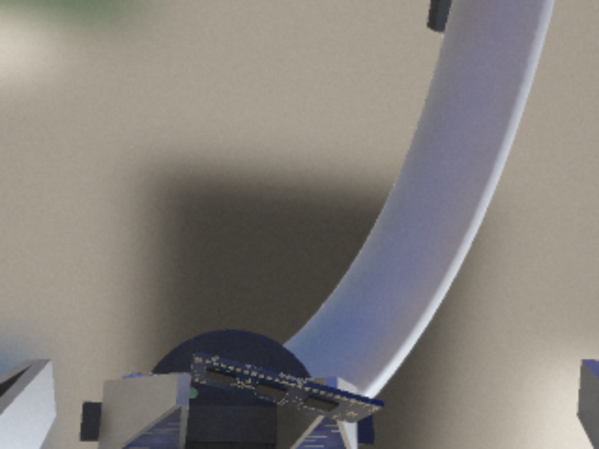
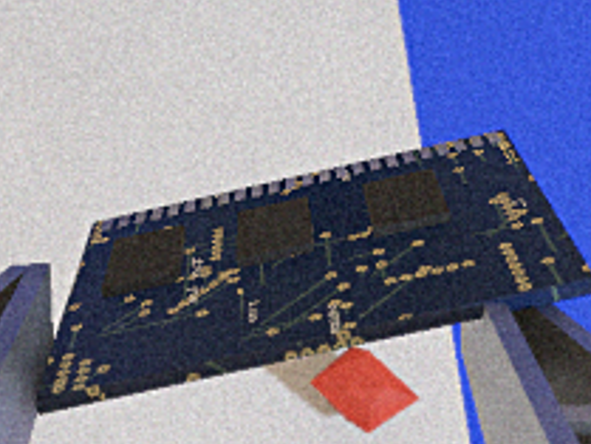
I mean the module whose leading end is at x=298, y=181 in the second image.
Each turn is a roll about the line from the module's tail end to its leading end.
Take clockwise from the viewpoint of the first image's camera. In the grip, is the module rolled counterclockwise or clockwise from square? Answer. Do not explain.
clockwise
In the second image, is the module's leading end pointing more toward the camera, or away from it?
away
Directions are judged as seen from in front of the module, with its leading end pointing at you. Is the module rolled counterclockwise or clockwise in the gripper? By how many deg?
clockwise, 13°
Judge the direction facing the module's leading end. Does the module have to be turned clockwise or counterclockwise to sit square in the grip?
counterclockwise
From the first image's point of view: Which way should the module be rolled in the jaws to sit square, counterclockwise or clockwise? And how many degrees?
counterclockwise, 13°
